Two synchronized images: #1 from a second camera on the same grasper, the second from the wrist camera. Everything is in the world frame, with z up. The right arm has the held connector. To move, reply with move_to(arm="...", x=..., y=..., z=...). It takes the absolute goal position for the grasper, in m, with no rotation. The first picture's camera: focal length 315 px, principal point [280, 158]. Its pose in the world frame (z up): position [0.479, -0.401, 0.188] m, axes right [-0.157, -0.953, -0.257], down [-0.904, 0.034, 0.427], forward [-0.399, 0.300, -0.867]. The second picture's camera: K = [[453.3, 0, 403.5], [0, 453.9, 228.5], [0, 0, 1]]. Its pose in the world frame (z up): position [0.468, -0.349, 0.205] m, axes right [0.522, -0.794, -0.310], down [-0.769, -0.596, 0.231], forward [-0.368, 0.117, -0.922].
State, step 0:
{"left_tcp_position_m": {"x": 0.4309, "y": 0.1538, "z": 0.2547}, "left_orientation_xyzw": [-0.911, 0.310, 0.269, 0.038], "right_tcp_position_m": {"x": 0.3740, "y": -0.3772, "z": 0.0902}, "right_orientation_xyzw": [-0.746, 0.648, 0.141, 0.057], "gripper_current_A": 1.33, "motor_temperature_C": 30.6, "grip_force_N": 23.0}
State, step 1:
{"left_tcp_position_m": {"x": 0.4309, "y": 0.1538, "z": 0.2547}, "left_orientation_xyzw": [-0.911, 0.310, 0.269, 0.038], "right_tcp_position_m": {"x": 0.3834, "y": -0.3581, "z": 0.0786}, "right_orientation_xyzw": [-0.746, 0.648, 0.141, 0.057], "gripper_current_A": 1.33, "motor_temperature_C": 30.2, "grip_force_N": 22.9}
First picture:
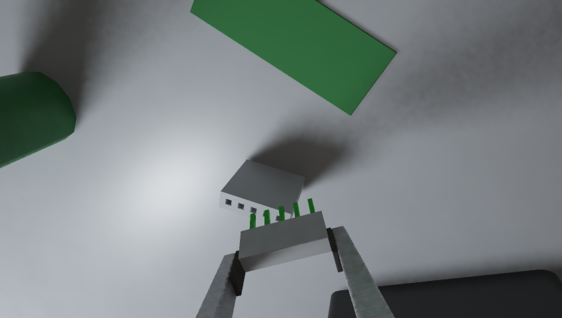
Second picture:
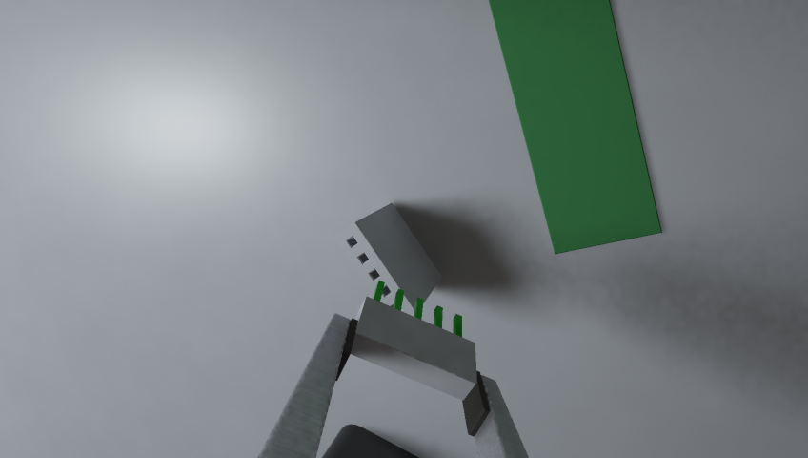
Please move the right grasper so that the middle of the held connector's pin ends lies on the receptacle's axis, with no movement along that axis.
move_to(arm="right", x=0.3761, y=-0.3377, z=0.0786)
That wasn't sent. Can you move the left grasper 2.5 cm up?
move_to(arm="left", x=0.4309, y=0.1538, z=0.2797)
